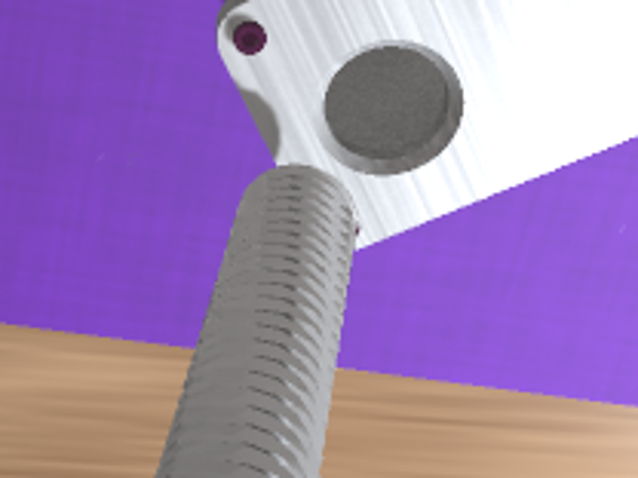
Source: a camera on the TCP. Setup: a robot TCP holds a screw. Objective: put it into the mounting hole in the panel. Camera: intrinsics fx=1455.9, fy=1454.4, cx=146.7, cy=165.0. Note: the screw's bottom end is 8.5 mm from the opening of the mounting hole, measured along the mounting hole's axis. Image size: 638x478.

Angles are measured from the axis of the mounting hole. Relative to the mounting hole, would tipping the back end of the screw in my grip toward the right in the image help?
Yes
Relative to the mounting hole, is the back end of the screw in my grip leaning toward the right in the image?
No
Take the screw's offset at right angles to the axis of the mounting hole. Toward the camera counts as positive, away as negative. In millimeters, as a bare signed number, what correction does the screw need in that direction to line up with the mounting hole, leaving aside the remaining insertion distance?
10.4
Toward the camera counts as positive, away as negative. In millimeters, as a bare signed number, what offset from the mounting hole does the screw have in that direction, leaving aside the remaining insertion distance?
-10.4
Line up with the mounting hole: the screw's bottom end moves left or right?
right
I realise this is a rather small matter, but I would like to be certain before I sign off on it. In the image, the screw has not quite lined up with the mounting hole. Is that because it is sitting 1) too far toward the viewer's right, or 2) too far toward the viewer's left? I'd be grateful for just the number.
2
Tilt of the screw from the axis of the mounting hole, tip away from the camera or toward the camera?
away
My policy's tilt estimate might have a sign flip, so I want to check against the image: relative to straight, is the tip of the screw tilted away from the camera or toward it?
The tip is tilted away from the camera.
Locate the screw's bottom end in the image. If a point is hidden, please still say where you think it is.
(298, 215)
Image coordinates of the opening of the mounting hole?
(388, 109)
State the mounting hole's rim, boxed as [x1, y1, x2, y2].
[325, 51, 451, 165]
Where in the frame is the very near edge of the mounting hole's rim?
(374, 53)
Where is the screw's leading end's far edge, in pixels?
(310, 261)
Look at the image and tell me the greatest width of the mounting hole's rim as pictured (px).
128 px
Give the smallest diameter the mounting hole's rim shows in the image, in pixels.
112 px
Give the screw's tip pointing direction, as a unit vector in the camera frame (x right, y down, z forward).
[0.20, -0.44, 0.87]
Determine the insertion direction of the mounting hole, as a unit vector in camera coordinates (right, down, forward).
[0.00, -0.46, 0.89]
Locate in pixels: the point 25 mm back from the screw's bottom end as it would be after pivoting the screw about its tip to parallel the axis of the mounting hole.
(313, 297)
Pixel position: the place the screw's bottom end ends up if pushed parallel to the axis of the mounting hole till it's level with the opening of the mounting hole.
(293, 190)
